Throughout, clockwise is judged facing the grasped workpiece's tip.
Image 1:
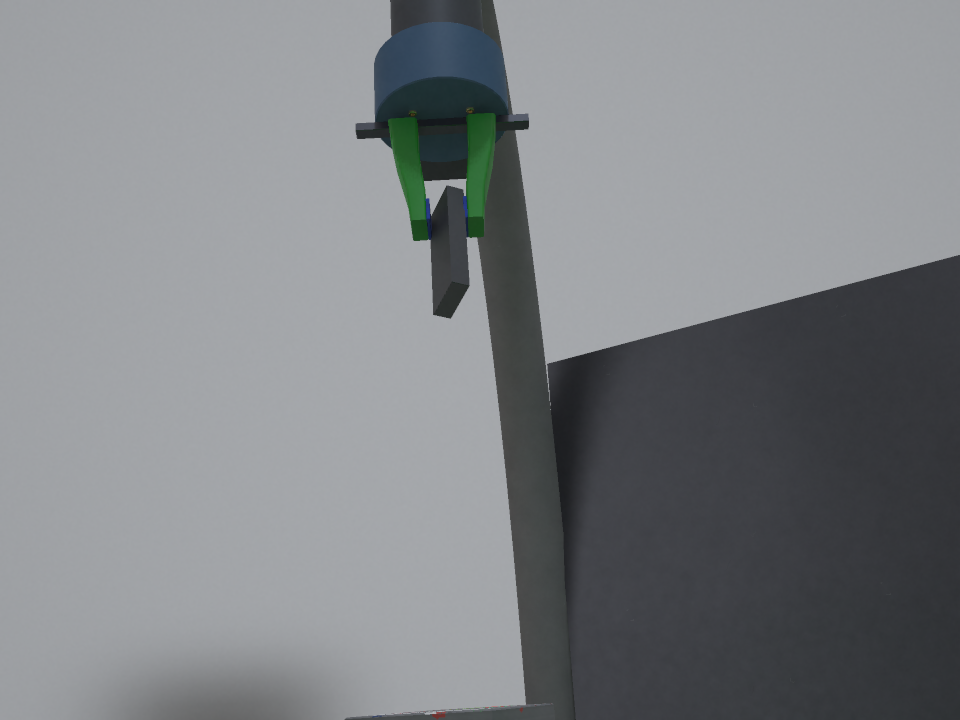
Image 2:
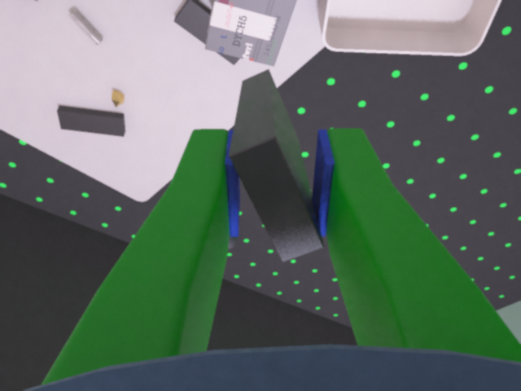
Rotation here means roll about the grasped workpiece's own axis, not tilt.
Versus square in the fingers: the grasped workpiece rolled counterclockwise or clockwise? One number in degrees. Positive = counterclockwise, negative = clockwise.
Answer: -23
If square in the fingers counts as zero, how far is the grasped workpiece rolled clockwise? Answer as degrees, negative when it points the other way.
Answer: +23
